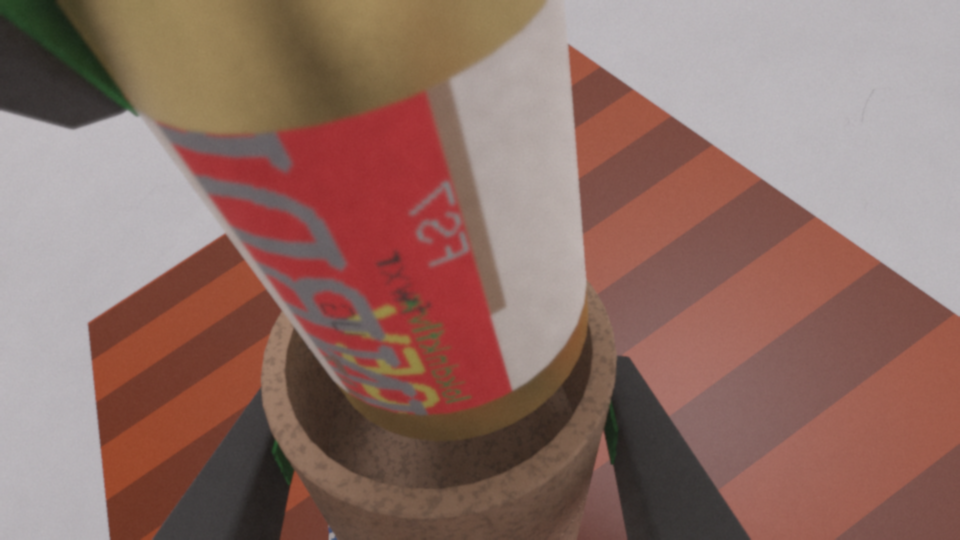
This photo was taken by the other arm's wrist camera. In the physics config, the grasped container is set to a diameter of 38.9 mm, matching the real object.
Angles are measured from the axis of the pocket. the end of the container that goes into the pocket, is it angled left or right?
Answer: right
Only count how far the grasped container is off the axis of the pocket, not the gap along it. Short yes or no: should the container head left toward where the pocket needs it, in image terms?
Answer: Yes
